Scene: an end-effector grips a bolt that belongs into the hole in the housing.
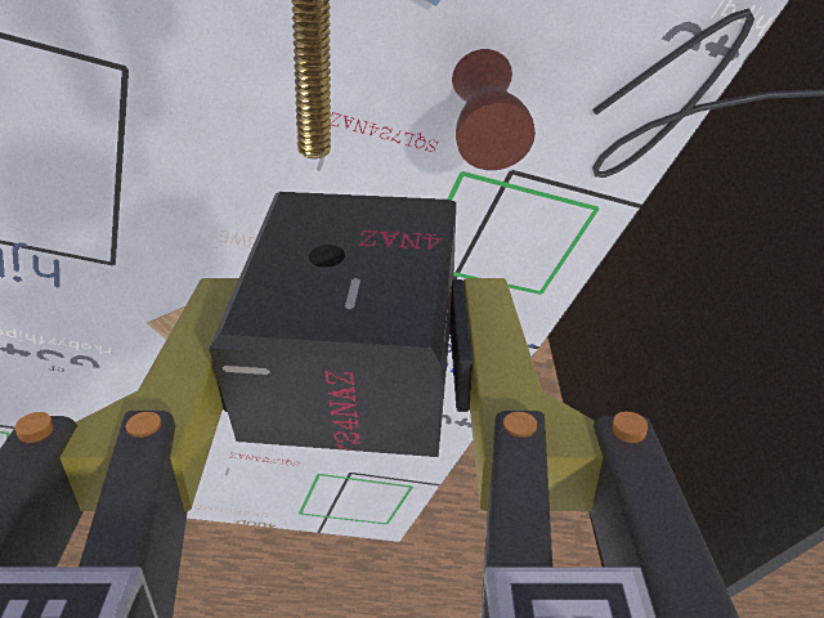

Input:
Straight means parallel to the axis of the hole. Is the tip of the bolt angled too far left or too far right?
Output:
Too far left
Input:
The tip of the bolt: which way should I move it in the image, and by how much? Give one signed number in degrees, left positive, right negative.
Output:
-5°
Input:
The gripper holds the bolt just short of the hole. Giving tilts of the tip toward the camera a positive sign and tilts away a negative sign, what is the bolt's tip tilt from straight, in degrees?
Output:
-2°
